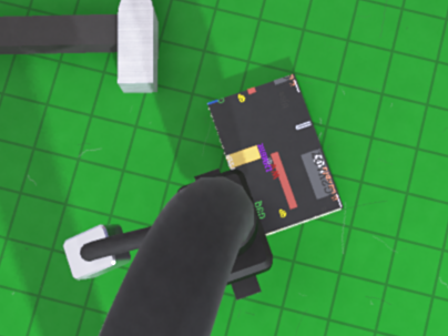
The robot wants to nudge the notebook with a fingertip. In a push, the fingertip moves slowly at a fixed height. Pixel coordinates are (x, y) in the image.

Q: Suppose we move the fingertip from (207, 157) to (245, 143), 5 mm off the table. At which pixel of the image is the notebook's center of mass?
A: (274, 155)

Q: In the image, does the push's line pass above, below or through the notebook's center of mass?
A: Above it

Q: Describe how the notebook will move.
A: It slides, and turns clockwise by about 10° (seen from above).
